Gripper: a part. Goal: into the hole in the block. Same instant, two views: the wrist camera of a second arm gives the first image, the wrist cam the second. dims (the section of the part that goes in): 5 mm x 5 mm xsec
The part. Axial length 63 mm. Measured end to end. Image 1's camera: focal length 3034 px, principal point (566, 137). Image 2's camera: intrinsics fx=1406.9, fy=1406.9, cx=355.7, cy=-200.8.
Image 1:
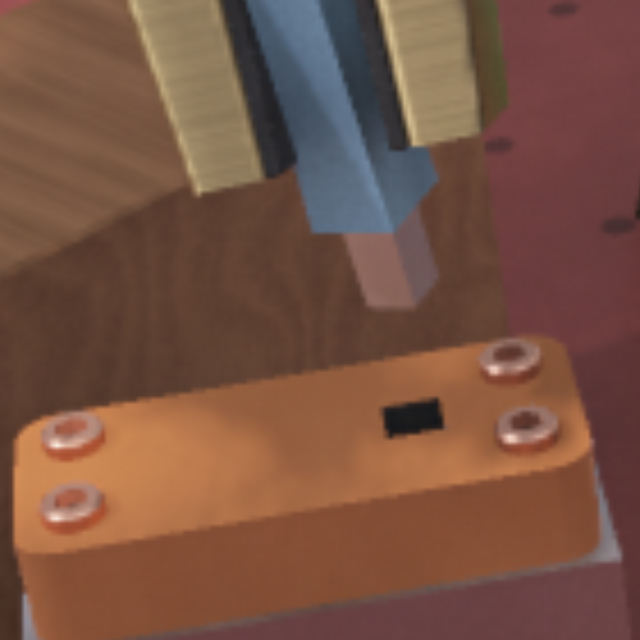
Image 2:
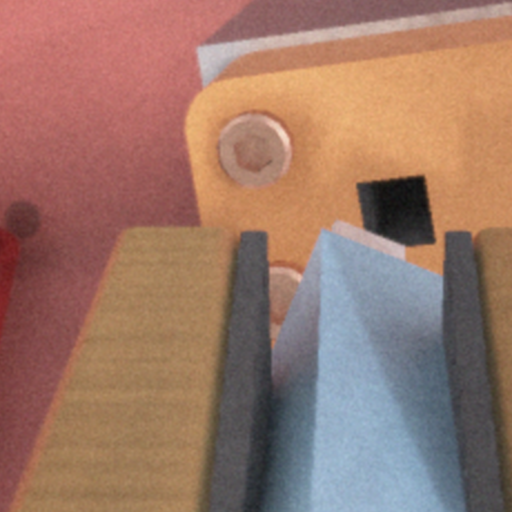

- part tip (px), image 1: (403, 293)
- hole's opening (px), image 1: (413, 417)
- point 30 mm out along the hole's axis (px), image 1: (368, 130)
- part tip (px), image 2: (356, 265)
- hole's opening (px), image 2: (396, 213)
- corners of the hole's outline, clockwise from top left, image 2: (355, 182), (425, 174), (436, 243), (367, 252)
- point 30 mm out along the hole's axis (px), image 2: (334, 391)
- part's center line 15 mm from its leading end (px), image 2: (356, 367)
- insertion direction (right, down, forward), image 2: [0.14, -0.04, 0.99]
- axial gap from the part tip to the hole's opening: 14.0 mm
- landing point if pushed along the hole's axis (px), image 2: (381, 198)
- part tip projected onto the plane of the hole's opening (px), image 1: (424, 423)

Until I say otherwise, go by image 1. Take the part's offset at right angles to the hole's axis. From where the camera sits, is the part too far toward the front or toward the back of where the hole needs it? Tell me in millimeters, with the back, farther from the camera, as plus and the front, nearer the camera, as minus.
-1.2 mm

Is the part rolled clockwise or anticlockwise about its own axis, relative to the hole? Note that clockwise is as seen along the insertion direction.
clockwise

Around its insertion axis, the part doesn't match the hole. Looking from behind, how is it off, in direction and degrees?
Clockwise by 32°

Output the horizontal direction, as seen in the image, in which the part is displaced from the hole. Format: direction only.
right

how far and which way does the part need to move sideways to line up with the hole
0.9 mm left

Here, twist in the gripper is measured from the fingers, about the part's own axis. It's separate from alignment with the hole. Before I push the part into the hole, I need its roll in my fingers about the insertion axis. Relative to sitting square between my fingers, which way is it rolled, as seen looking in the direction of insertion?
Clockwise

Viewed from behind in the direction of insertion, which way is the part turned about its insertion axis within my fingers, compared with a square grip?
Clockwise

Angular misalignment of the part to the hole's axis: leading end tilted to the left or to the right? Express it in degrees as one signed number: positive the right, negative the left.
8

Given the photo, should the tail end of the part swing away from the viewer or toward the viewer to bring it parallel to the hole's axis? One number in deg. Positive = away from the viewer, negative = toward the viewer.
-2

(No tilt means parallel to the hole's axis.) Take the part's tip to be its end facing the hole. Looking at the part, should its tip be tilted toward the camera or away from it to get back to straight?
away
